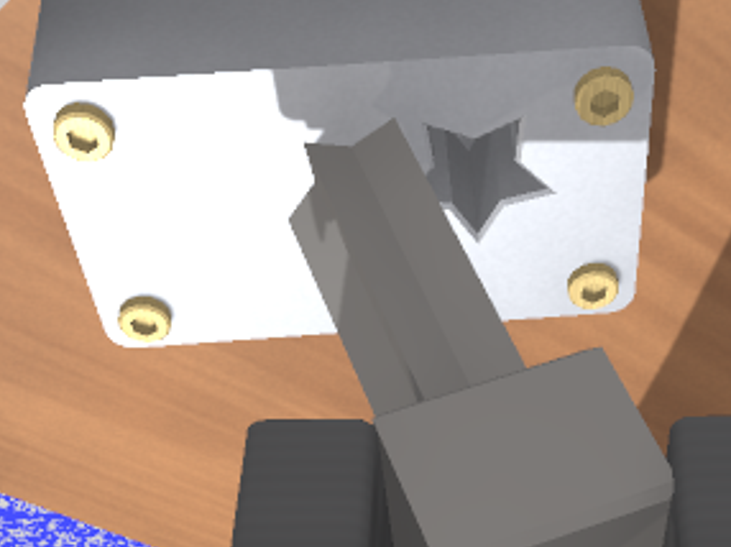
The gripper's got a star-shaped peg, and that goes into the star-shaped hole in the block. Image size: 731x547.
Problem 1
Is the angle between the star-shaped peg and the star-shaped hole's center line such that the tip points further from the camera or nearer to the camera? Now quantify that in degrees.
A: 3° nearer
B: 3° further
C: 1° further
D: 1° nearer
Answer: A
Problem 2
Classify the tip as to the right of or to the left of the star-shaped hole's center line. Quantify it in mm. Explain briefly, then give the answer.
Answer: Tip at (355, 181), star-shaped hole at (475, 177)
Gap along the axis ≈ 5.8 mm
Pushed straight in, it lands at (354, 146)
Its miss has a component of 118.7 px to the left
Scale that way ≈ 8.93 px/mm
Offset = 118.7 / 8.93 = 13.3 mm
=> left, 13.3 mm
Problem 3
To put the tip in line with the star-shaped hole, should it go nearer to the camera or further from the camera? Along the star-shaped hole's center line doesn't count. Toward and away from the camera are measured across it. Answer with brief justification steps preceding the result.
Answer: Tip at (355, 181), star-shaped hole at (475, 177)
Gap along the axis ≈ 5.8 mm
Pushed straight in, it lands at (354, 146)
Its miss has a component of 39.8 px nearer to the camera
Scale that way ≈ 7.34 px/mm
Offset = 39.8 / 7.34 = 5.4 mm
=> further
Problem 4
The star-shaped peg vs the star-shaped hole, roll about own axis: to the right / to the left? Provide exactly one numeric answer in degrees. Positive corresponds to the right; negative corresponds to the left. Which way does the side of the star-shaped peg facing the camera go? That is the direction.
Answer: 0
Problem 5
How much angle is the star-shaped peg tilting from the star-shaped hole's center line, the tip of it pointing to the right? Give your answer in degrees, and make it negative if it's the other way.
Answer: -17
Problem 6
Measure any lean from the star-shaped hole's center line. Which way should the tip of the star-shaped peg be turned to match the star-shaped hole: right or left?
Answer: Right
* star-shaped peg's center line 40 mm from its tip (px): (491, 458)
